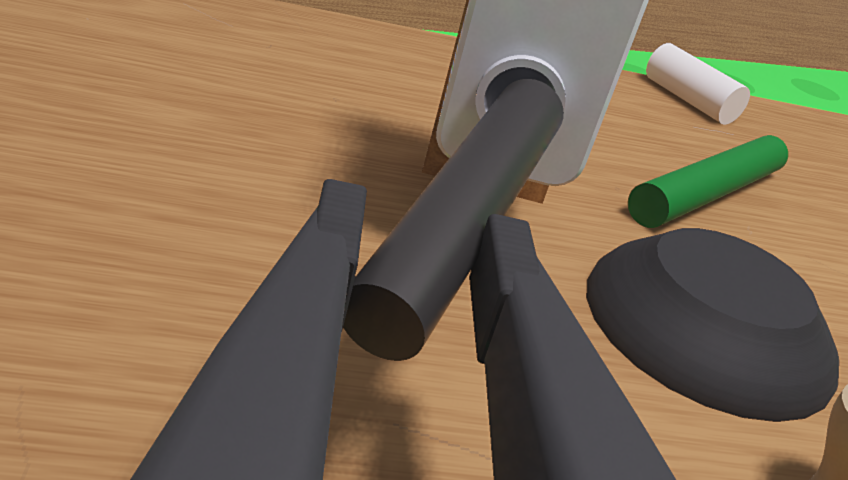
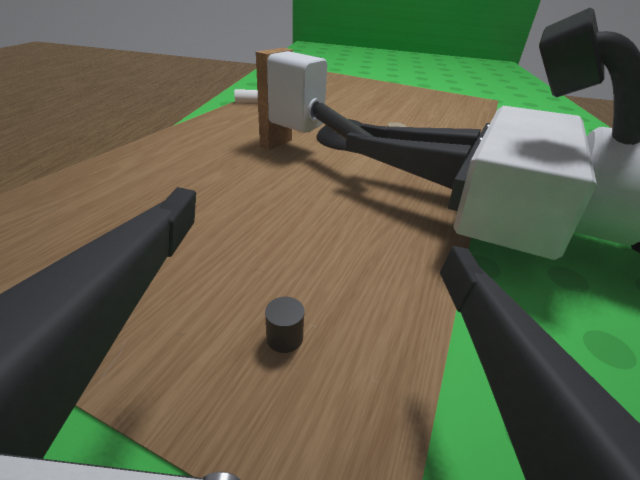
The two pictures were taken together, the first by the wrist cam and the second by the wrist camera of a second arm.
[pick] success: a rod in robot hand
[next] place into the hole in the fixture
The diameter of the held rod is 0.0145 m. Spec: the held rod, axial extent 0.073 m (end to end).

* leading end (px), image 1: [530, 110]
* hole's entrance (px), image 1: [520, 101]
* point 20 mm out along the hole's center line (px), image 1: [518, 140]
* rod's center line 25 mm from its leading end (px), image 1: [491, 166]
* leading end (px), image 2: [319, 110]
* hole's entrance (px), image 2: [315, 110]
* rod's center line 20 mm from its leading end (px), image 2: [333, 120]
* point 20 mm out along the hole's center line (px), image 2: [334, 115]
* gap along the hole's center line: 0.23 cm
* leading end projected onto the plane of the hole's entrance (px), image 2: [317, 109]
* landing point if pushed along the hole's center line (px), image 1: [530, 106]

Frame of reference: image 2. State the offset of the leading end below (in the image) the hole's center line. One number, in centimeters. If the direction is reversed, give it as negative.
-0.05

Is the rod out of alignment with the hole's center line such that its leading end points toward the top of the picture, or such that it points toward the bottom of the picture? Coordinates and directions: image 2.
up

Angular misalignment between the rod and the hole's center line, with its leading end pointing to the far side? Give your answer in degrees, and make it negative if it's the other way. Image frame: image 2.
12

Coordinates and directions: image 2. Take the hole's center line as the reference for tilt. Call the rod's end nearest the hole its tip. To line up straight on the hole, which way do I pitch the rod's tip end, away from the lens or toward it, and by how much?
Toward the lens, 12°

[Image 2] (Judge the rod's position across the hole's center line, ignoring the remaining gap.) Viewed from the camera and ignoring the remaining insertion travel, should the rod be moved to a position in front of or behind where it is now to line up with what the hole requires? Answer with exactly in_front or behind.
in_front

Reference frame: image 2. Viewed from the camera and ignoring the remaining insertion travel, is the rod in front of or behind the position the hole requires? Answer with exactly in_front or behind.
behind

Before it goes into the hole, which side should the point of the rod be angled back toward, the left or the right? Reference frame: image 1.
It should be angled back toward the left.

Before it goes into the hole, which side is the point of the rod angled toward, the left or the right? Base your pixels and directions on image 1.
It's angled toward the right.

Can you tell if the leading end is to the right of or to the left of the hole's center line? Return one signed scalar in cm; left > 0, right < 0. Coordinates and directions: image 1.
-0.23
